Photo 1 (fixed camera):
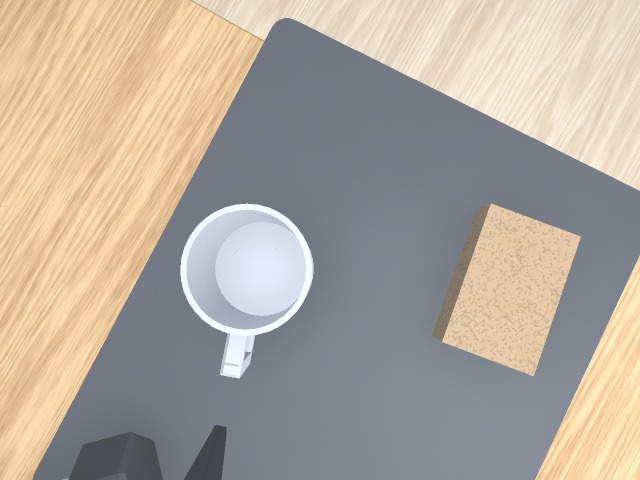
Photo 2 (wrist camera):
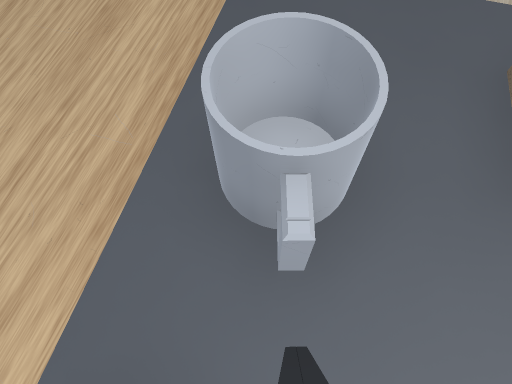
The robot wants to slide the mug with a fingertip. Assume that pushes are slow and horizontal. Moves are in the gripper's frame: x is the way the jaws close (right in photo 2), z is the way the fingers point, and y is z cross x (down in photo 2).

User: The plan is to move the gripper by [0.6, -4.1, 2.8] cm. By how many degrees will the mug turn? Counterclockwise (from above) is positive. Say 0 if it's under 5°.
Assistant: 0

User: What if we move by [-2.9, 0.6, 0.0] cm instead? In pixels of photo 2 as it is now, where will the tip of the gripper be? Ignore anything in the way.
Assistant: [216, 373]

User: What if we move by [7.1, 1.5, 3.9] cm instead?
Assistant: [440, 336]

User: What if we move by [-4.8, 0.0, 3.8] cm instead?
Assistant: [183, 310]
